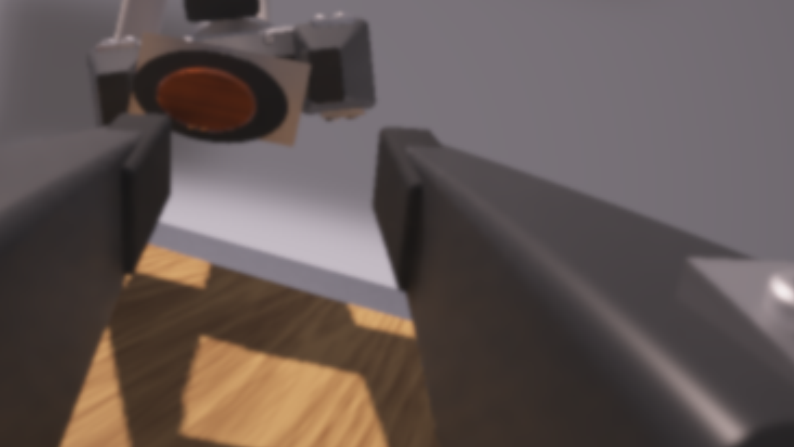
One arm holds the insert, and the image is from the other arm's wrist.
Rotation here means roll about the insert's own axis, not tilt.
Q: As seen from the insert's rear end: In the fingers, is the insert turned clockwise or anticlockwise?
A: anticlockwise
